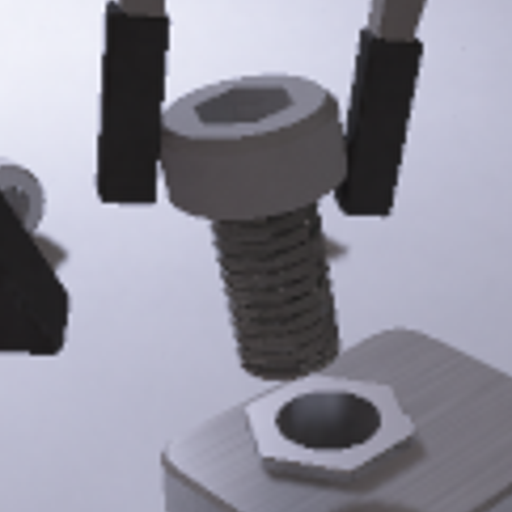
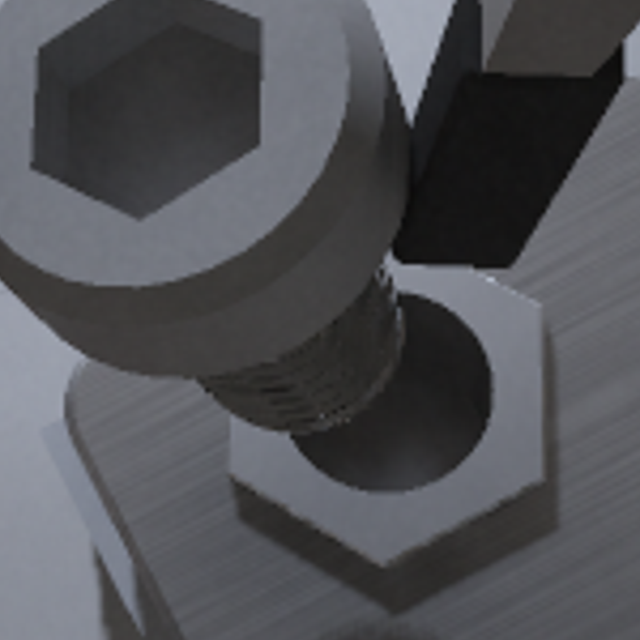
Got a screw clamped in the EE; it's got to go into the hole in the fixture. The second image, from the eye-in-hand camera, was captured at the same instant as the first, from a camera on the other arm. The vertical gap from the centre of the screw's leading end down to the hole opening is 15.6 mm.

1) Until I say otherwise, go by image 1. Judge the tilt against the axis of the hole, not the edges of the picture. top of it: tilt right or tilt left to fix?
right
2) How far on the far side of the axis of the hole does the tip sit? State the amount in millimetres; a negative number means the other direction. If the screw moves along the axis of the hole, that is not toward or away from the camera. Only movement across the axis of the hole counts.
-1
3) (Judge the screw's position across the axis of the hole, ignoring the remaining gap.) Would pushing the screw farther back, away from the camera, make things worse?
No
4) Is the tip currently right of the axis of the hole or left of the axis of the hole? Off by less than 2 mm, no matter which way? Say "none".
left
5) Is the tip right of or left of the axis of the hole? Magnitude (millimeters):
7 mm left
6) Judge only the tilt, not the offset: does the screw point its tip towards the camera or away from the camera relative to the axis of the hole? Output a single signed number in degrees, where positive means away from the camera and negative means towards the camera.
1
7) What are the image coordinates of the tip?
(290, 354)
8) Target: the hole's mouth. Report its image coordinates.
(328, 419)
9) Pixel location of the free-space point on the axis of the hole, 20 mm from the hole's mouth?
(327, 331)
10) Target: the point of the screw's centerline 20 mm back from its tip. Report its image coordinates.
(272, 260)
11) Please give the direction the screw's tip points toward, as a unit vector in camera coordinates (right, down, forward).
[0.12, 0.80, 0.59]
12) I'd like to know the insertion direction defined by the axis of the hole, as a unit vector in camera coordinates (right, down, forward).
[-0.01, 0.82, 0.58]
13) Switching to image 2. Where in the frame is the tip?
(299, 333)
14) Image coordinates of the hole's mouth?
(385, 389)
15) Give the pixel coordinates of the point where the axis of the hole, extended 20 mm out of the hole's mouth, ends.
(376, 326)
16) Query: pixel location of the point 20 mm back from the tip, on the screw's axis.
(248, 253)
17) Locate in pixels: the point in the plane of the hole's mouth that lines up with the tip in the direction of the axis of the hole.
(312, 382)
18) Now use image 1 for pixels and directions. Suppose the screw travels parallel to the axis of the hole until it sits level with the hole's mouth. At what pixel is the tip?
(292, 422)
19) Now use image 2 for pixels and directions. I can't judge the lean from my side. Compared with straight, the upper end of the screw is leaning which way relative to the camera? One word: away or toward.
away
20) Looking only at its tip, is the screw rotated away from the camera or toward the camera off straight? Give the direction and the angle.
Toward the camera, 2°
